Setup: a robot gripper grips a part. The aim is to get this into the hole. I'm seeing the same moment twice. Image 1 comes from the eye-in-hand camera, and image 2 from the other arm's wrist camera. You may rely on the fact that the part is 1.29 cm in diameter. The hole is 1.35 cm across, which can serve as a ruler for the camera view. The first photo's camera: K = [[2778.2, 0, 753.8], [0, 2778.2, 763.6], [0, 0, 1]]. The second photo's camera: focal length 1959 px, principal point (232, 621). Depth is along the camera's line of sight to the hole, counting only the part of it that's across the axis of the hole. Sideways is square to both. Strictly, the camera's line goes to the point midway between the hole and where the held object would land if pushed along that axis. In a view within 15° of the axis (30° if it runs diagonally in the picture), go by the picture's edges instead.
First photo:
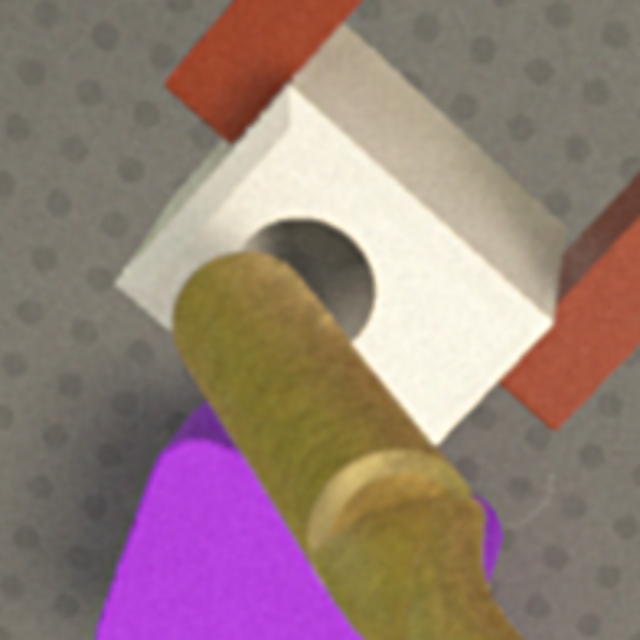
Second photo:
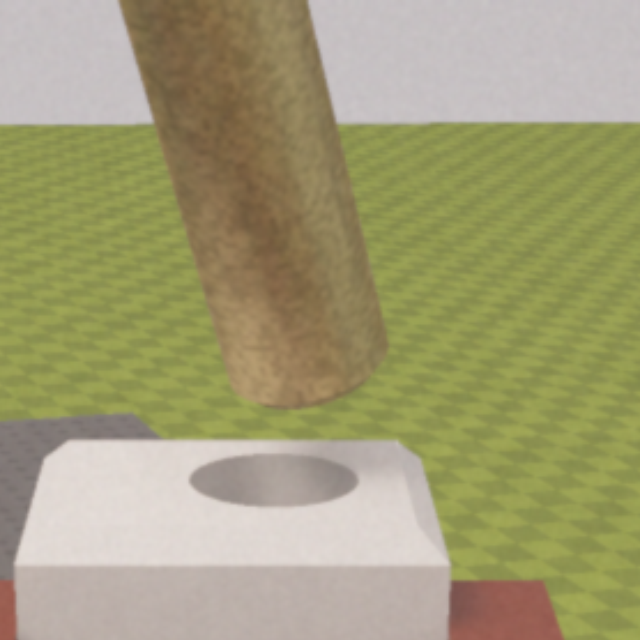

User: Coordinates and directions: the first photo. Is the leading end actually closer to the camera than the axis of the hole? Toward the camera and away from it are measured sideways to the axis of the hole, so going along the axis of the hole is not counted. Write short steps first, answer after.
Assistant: The first photo: leading end at (240, 317), hole at (304, 287)
The second photo: leading end at (312, 374), hole at (273, 479)
Let g be the gap along the axis, d the offset away from the first photo's camera, and s the offset to the right in the first photo
s ≈ -4.0 mm
In the first photo it looks 4.9 mm out along the axis: 0.3 g + 0.95 d + 0.02 s = 4.9
In the second photo it looks 8.3 mm out along the axis: 0.95 g + 0.3 d - 0.09 s = 8.3
Solving: g = 7.4 mm, d = 2.9 mm
So: no
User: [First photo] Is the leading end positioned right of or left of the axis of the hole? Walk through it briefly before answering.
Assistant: Leading end at (240, 317), hole at (304, 287)
Gap along the axis ≈ 7.5 mm
Pushed straight in, it lands at (252, 294)
Its miss has a component of 44.2 px left
Scale that way ≈ 11.04 px/mm
Offset = 44.2 / 11.04 = 4.0 mm
So: left
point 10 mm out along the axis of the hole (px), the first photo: (290, 318)
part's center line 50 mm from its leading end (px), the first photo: (373, 504)
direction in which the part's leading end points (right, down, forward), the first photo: [-0.35, -0.42, 0.84]
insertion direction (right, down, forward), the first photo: [-0.02, -0.43, 0.90]
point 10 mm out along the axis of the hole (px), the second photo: (274, 356)
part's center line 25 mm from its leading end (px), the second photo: (233, 78)
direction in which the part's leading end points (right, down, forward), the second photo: [0.25, 0.78, 0.57]
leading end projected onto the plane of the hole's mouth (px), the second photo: (310, 464)
